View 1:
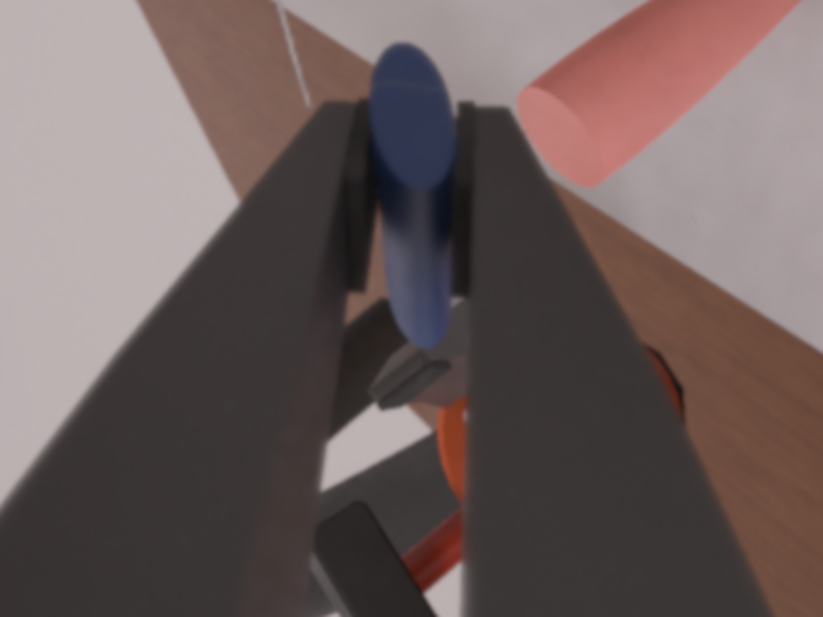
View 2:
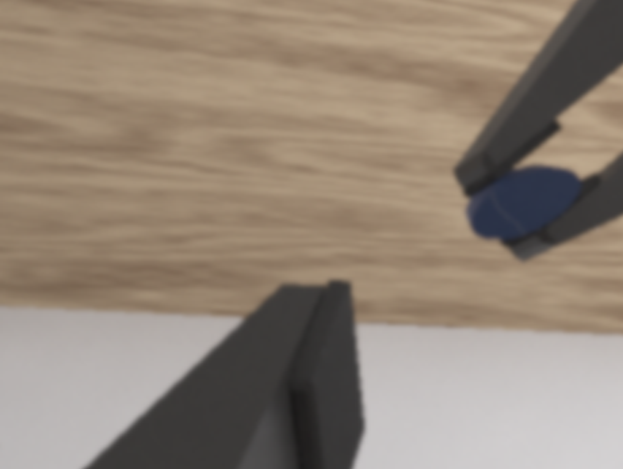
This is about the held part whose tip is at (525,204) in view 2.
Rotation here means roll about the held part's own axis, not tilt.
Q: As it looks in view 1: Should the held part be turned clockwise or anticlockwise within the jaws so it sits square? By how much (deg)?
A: clockwise, 11.5 deg
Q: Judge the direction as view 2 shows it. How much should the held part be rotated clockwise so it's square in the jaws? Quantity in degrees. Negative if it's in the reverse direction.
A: -11.5
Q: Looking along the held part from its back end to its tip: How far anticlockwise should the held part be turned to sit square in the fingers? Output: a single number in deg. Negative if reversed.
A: -11.5
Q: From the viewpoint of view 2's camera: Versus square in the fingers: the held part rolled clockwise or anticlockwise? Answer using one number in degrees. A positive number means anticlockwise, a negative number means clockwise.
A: -11.5
